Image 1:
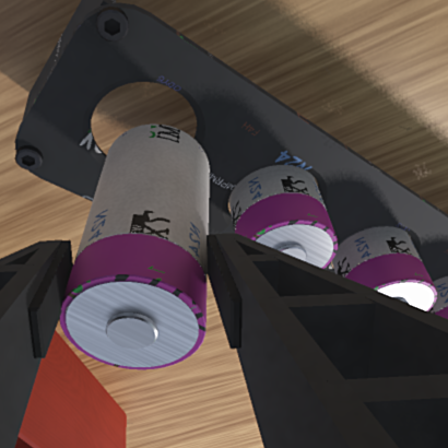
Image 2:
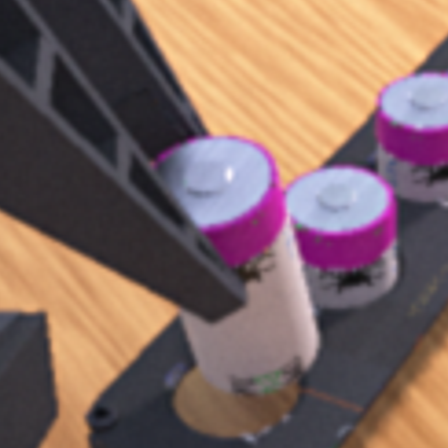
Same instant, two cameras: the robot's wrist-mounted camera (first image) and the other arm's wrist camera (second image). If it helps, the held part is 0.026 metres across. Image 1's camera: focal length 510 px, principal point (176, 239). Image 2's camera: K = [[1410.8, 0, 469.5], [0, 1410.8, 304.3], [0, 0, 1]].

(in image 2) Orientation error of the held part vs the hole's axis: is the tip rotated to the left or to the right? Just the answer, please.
right
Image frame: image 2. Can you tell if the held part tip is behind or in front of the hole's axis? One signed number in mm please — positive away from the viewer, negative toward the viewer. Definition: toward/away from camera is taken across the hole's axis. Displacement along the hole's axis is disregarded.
3
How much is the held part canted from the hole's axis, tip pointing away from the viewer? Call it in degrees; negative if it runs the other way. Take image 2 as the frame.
7
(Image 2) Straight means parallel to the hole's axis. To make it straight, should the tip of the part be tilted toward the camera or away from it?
The tip should be tilted 7° toward the camera.
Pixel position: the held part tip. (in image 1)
(157, 170)
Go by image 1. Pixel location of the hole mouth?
(144, 132)
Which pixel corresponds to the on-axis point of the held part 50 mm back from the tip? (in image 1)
(132, 328)
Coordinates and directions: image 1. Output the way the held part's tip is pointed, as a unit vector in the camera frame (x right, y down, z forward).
[0.06, -0.66, 0.75]
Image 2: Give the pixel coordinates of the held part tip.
(257, 348)
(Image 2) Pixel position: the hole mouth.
(236, 387)
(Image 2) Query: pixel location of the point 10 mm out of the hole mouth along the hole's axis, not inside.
(231, 354)
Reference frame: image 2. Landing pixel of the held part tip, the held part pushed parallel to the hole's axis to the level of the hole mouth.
(261, 375)
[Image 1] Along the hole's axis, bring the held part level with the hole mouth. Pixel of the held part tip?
(156, 149)
